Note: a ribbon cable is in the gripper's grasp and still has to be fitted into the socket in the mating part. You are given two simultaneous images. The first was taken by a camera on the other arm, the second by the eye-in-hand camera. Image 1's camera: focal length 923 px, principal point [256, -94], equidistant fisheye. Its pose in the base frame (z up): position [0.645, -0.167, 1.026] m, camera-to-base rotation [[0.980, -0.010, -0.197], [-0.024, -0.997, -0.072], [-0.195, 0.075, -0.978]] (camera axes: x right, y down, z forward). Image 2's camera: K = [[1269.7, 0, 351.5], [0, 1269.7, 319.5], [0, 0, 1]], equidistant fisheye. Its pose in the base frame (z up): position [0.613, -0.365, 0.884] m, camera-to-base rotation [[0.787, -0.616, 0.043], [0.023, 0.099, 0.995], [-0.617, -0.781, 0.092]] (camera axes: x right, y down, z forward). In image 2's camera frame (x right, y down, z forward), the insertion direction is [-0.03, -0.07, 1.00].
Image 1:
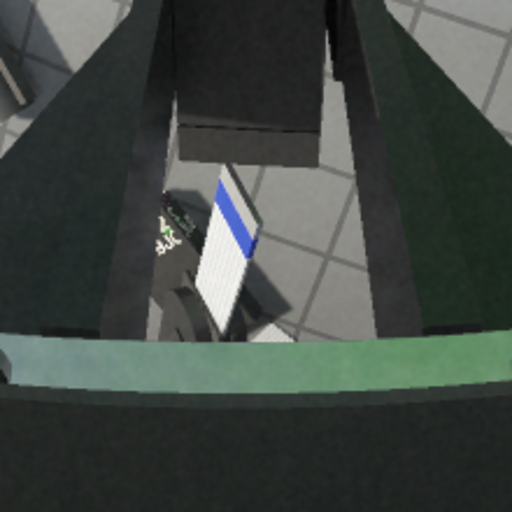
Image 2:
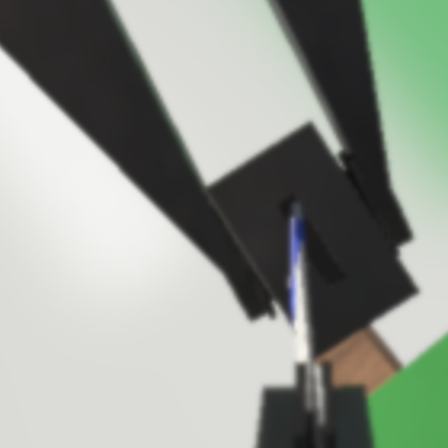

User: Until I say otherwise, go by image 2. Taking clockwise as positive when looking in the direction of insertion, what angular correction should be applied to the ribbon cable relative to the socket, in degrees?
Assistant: -34°

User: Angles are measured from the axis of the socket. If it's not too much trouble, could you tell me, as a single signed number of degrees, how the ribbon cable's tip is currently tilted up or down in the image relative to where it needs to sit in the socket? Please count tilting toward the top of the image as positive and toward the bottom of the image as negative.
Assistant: +26°

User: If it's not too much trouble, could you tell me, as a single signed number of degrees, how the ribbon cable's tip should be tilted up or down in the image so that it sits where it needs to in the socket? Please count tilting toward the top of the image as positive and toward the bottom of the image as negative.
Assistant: -26°

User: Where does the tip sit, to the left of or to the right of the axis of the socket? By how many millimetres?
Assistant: Left, 2.0 mm

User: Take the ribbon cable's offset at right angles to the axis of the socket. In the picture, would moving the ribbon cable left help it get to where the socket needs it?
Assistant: No

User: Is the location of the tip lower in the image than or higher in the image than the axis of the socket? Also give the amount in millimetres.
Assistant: Lower, 0.4 mm

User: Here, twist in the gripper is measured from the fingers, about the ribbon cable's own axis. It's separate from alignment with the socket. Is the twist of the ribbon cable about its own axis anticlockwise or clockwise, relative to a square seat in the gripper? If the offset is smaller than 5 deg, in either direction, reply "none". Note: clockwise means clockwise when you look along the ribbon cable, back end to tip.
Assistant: none

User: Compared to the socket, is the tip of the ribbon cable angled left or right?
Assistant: Left.
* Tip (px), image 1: [243, 192]
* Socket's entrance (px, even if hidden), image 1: [258, 116]
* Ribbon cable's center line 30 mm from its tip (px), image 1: [215, 288]
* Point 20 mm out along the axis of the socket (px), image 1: [257, 239]
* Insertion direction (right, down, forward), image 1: [0.01, -0.97, -0.25]
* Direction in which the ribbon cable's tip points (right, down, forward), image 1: [0.16, -0.76, -0.63]
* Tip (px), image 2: [295, 244]
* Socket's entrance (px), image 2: [312, 240]
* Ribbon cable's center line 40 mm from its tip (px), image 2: [312, 440]
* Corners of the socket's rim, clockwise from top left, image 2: [279, 205], [294, 196], [344, 275], [330, 284]
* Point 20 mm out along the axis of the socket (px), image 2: [312, 242]
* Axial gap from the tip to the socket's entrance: 11.6 mm
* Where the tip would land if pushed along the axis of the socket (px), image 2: [296, 243]
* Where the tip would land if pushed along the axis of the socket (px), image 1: [243, 118]

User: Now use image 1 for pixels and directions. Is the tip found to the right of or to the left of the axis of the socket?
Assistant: Left

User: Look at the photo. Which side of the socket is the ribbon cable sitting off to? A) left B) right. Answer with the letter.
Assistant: A
